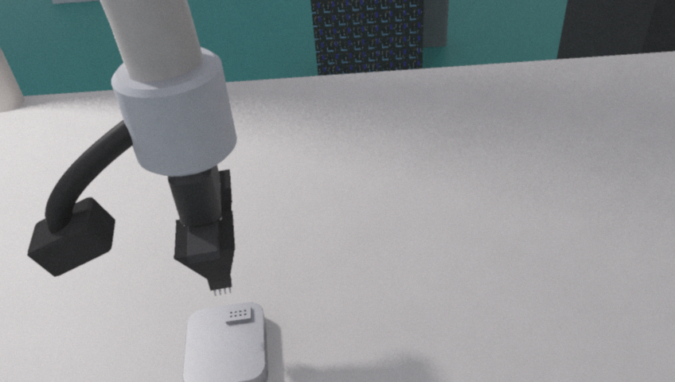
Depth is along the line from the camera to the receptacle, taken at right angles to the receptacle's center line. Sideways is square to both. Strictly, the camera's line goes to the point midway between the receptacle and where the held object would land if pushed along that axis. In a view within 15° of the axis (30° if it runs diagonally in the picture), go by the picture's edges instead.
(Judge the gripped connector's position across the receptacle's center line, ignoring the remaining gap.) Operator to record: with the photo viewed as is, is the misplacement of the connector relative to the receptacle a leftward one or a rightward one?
Leftward
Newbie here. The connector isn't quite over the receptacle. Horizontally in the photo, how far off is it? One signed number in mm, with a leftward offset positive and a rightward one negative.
+6.0 mm
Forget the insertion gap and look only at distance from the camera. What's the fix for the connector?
Move it away from the camera.
